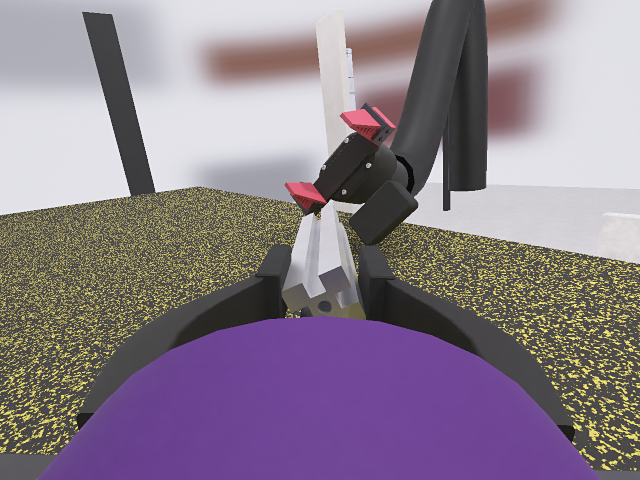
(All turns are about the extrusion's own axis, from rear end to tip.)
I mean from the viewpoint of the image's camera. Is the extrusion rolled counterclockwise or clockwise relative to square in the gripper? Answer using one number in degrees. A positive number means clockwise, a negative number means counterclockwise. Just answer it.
-26

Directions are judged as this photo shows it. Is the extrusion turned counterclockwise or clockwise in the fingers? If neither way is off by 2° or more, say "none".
counterclockwise

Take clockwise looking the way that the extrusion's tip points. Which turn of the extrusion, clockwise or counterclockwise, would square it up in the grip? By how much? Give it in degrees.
clockwise, 26°
